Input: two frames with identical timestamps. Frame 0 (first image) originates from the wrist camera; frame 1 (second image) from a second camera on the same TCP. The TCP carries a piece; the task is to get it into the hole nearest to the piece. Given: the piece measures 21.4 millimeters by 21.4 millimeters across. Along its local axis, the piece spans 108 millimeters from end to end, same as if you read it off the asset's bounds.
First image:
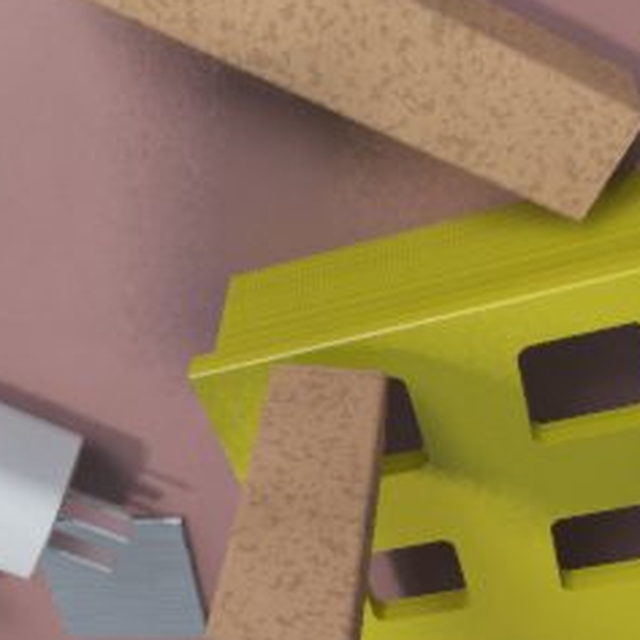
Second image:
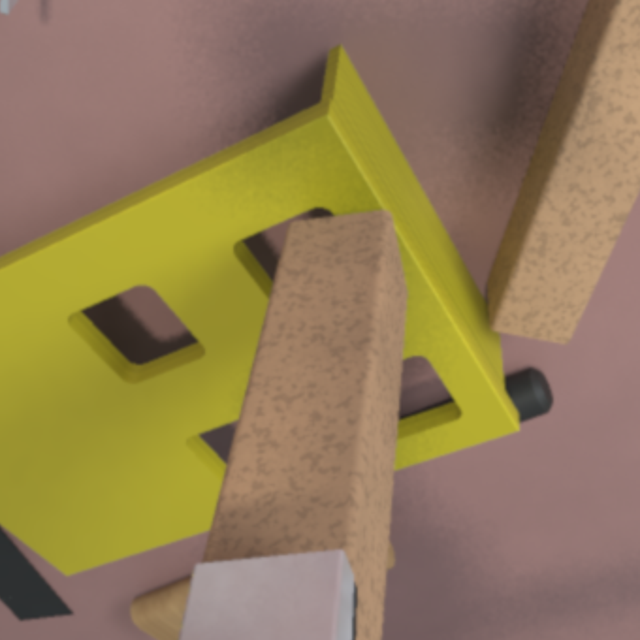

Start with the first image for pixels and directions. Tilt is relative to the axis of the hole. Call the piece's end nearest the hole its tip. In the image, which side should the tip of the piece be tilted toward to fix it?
Left
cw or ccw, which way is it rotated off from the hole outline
cw
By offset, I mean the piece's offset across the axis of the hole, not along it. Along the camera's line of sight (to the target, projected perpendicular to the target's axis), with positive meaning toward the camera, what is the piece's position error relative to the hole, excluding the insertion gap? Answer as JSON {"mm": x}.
{"mm": 11.2}
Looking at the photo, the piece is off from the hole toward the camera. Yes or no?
Yes
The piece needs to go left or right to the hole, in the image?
Right
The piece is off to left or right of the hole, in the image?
Left
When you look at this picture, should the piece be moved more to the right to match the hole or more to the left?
right
